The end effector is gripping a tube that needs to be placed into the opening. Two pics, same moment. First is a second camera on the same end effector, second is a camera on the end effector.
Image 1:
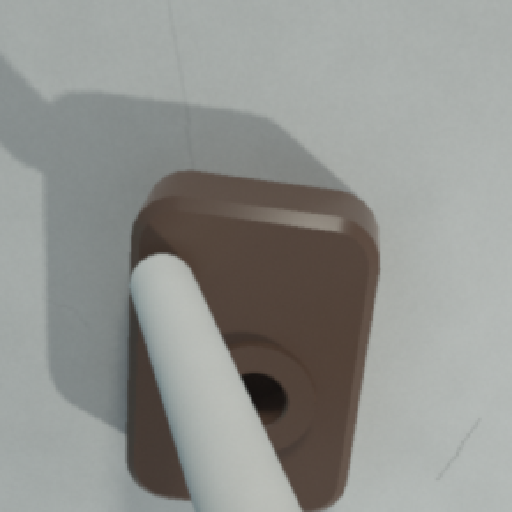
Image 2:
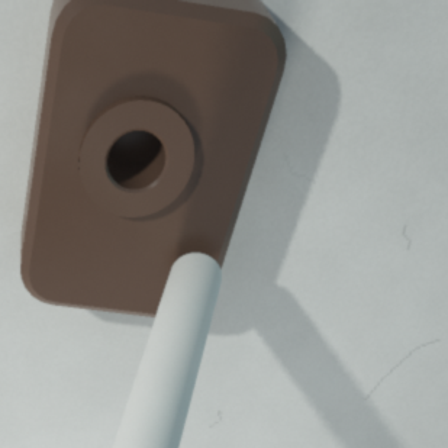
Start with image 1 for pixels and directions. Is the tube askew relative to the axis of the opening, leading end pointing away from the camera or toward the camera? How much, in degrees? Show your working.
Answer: Leading end at [162, 285]
50 mm back along its center line: [210, 413]
If it were straight, that would be at [101, 437]
The difference has a component of 44.0 px toward the camera
At about 6.82 px/mm, that's 44.0 / 6.82 = 6.5 mm
Its rear end leans asin(6.5 / 50) = 7° that way, so its leading end points away from the camera
Answer: away, 7 deg
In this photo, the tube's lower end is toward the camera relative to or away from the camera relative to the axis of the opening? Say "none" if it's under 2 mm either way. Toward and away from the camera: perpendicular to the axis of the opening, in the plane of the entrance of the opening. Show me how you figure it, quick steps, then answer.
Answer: Image 1: leading end at [162, 285], opening at [255, 401]
Image 2: leading end at [196, 276], opening at [136, 161]
Let g be the gap along the axis, d the offset away from image 1's camera, and s the offset to the right in image 1
s ≈ -20.2 mm
In image 1 it looks -16.2 mm out along the axis: 0.48 g + 0.87 d + 0.1 s = -16.2
In image 2 it looks 24.1 mm out along the axis: 0.39 g - 0.76 d - 0.52 s = 24.1
Solving: g = 1.5 mm, d = -17.1 mm
Answer: toward
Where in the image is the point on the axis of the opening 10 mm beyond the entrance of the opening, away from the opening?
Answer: [250, 429]
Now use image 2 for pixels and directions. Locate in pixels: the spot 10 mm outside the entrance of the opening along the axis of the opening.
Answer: [141, 184]
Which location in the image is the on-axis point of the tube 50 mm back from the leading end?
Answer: [150, 433]
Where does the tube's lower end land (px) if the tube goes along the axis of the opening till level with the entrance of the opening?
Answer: [195, 272]
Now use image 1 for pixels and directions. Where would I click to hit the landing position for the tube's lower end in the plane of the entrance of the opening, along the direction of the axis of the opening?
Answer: [164, 281]
